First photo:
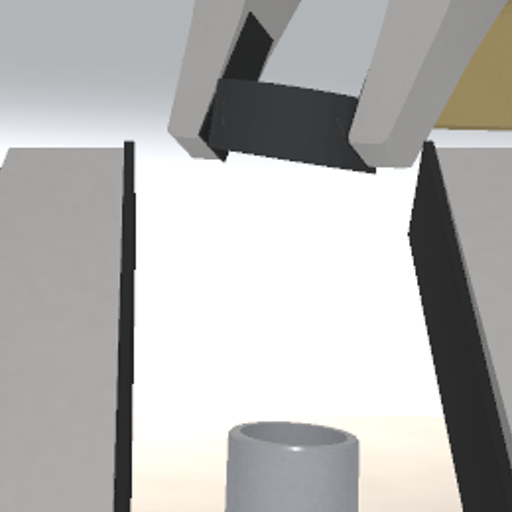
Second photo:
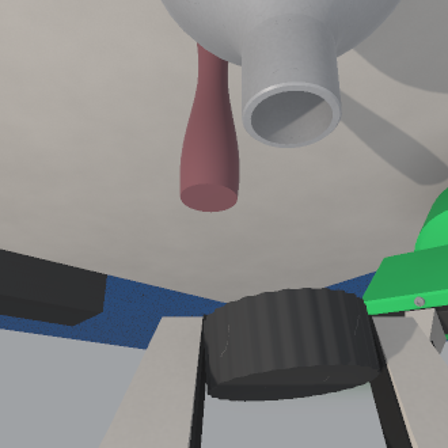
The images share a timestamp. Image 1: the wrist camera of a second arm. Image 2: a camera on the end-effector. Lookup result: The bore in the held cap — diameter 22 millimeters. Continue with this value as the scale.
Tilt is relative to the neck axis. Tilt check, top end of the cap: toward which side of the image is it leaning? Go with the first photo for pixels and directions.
Right
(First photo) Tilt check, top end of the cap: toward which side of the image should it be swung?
Left
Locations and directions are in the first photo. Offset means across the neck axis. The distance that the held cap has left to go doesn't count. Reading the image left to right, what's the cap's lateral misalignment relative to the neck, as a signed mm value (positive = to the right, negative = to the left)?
-2 mm
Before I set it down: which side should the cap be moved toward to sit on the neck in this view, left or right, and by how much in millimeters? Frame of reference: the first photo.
Right, 2 millimeters
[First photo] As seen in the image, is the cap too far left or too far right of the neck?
Too far left
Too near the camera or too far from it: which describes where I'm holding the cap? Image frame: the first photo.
Too far from it.
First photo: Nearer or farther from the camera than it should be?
farther
